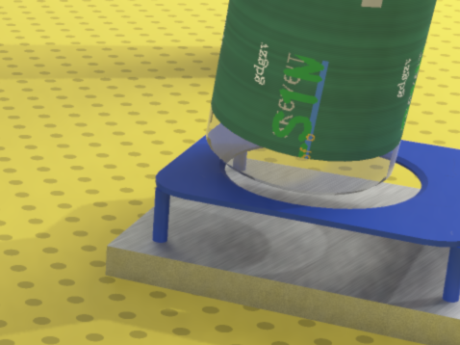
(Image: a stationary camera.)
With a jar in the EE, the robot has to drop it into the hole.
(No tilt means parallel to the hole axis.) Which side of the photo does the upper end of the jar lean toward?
The right.
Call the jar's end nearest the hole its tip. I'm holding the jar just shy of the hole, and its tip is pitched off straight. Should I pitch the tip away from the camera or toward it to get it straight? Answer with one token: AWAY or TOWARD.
TOWARD
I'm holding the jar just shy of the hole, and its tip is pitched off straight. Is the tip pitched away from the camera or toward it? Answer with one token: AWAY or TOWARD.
AWAY
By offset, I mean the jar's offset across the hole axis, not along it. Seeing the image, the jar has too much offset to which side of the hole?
The left
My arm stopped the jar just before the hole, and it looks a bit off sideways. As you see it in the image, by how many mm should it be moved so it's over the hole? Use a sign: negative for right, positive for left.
-8.6 mm
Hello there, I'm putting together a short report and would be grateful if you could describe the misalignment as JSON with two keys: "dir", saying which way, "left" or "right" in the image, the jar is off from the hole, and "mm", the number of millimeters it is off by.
{"dir": "left", "mm": 8.6}
